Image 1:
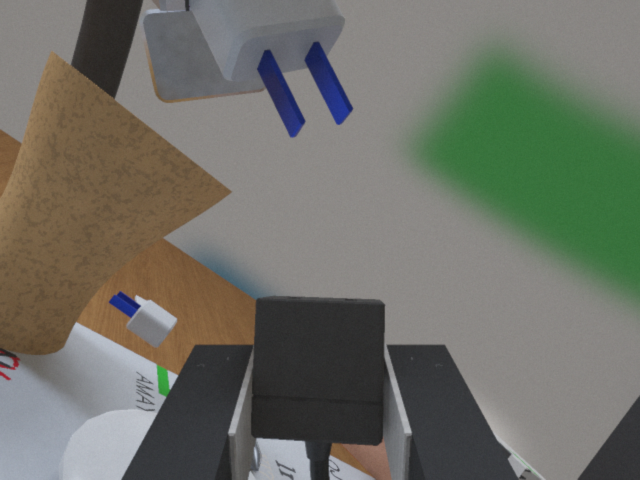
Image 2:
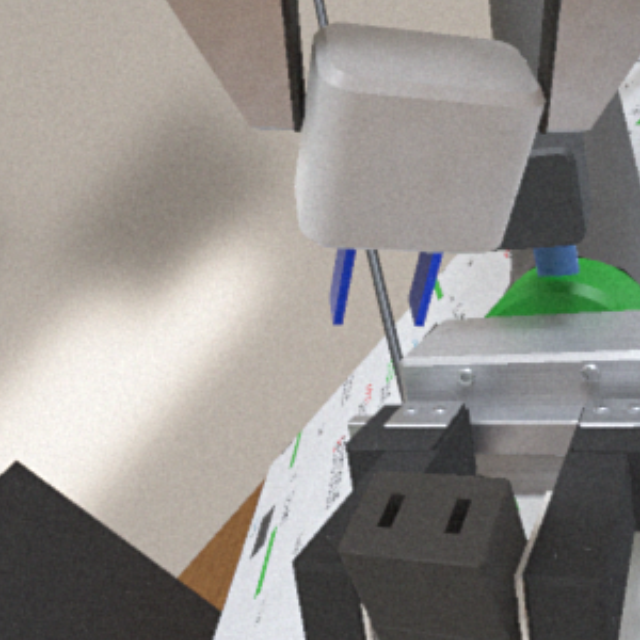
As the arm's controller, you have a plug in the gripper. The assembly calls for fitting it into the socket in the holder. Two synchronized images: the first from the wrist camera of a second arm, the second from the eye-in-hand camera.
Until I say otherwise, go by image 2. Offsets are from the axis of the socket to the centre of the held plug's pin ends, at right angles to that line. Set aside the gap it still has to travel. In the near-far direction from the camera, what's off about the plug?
It's too far from the camera.
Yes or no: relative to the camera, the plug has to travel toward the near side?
Yes
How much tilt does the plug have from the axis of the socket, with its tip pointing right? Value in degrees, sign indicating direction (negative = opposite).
-23
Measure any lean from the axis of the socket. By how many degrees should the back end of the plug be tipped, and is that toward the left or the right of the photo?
23°, toward the left.
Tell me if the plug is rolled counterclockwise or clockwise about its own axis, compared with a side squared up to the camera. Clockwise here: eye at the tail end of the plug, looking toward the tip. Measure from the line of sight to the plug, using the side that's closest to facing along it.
counterclockwise
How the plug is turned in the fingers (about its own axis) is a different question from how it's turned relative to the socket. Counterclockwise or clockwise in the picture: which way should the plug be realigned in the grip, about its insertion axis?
clockwise
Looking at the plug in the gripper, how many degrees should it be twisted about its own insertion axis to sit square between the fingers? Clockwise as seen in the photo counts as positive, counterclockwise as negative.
10°
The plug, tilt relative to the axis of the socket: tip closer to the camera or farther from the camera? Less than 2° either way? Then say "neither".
farther
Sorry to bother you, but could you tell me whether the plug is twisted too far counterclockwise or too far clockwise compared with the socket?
Counterclockwise
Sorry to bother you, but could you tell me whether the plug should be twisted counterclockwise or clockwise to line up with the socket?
Clockwise
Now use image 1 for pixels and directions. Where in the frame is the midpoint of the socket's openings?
(322, 298)
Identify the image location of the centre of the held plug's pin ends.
(322, 124)
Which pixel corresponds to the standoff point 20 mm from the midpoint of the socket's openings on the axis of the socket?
(325, 210)
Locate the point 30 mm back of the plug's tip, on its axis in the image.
(265, 11)
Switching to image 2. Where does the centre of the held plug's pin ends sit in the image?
(375, 313)
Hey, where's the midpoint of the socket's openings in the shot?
(424, 513)
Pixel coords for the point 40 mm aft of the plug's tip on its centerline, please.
(425, 82)
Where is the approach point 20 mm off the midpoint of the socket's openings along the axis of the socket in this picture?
(392, 426)
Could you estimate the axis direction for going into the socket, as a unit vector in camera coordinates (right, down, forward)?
[0.26, 0.85, 0.47]
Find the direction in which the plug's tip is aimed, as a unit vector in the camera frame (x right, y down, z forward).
[-0.20, 0.78, 0.60]
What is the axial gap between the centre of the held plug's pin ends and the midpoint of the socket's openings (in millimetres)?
38.5 mm
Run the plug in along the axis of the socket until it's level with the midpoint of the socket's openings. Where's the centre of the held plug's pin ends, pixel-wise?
(438, 490)
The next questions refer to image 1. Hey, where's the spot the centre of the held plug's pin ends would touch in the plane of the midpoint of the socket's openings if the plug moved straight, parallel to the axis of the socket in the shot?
(317, 299)
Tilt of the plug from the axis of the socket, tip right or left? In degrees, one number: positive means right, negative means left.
28
